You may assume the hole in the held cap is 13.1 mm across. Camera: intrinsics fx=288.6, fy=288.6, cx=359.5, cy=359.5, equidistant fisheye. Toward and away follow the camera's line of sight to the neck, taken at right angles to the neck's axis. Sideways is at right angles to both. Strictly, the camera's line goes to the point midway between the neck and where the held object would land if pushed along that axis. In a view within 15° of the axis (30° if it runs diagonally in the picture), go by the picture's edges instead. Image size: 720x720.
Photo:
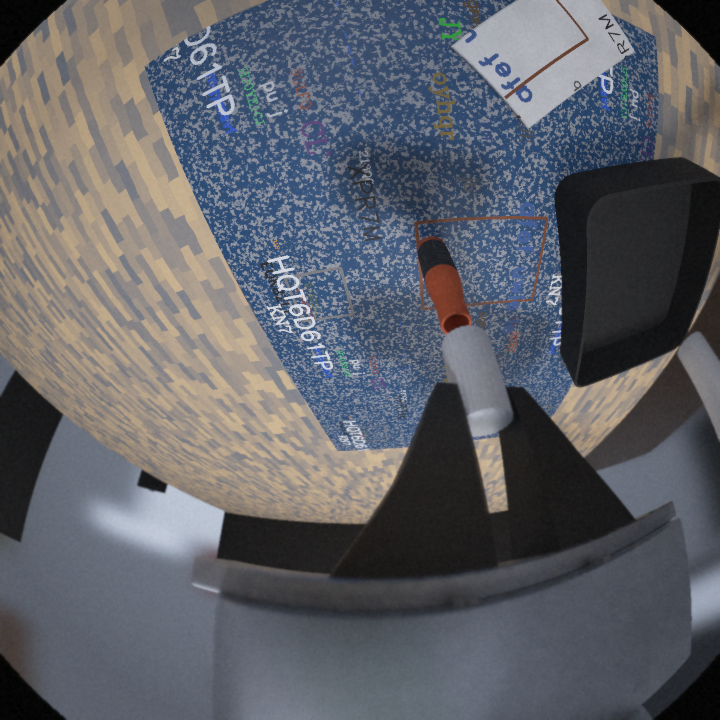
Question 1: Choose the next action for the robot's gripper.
Shift the held cap 1 mm to the left and 3 mm away from the viewer. Then slide it straight on.

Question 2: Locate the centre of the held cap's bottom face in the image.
(465, 343)

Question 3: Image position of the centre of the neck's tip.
(456, 324)

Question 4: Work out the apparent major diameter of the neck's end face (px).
32

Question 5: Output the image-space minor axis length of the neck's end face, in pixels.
23

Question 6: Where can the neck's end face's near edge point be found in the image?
(452, 312)

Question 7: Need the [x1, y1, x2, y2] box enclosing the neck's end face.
[440, 312, 471, 335]

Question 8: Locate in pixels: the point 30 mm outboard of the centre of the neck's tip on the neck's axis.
(473, 389)

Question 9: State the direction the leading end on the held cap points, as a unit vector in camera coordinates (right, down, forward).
[0.04, -0.76, 0.65]

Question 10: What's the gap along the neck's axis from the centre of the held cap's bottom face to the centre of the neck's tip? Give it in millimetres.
13 mm

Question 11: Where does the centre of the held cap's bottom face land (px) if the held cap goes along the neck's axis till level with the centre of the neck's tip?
(457, 318)
